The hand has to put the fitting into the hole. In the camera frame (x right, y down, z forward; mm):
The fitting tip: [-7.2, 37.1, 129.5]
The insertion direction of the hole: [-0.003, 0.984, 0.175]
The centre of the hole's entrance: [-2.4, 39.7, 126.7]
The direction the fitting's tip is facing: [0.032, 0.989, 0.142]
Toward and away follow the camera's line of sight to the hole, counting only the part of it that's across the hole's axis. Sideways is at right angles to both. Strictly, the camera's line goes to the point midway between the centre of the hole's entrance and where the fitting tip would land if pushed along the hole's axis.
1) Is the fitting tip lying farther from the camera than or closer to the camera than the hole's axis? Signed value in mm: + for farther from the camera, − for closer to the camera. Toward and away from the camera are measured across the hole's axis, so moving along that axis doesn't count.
3.4
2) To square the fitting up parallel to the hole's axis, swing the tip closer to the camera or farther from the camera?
farther
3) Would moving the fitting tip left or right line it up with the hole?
right
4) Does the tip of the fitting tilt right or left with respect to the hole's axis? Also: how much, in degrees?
2° right
